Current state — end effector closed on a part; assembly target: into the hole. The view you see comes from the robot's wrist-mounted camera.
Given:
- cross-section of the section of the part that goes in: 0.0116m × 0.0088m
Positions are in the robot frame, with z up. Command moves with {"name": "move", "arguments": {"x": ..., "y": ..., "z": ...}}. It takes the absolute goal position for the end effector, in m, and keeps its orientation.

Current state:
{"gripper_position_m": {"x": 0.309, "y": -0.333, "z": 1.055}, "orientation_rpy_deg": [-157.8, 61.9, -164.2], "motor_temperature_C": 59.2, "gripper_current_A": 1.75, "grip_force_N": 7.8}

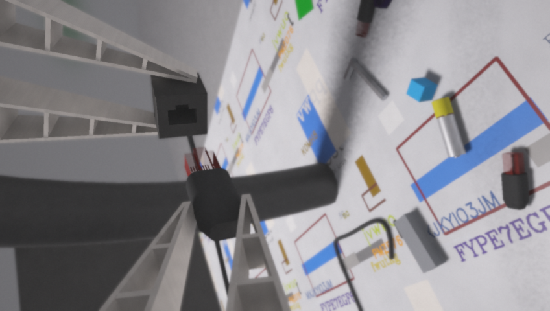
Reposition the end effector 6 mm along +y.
{"name": "move", "arguments": {"x": 0.309, "y": -0.327, "z": 1.055}}

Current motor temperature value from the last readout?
59.2 C
